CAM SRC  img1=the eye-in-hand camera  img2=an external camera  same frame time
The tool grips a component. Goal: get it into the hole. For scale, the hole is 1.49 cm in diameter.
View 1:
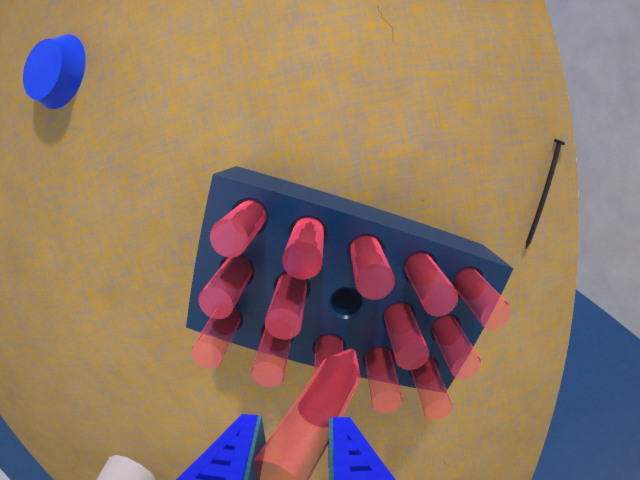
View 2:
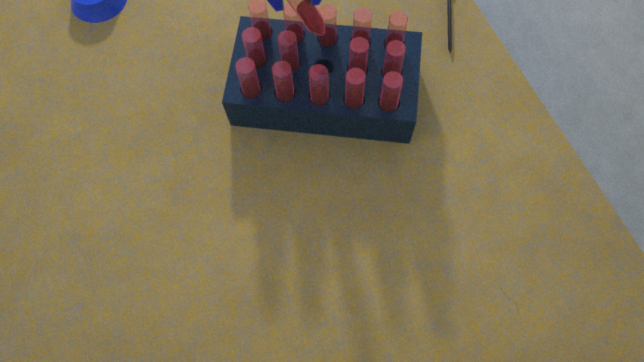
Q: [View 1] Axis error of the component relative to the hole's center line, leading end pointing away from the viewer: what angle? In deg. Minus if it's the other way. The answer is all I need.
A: +3
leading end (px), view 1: [351, 352]
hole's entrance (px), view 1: [346, 303]
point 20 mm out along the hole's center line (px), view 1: [348, 325]
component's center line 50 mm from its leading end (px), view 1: [292, 453]
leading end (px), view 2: [322, 33]
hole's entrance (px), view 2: [323, 66]
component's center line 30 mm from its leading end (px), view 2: [306, 10]
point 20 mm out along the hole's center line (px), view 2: [323, 51]
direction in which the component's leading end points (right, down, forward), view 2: [0.36, 0.30, 0.88]
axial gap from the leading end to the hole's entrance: 40.7 mm
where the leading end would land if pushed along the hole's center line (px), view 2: [323, 65]
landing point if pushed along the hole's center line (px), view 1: [346, 301]
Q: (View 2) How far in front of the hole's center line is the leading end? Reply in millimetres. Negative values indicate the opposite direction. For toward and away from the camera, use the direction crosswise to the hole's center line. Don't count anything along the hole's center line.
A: -0.8
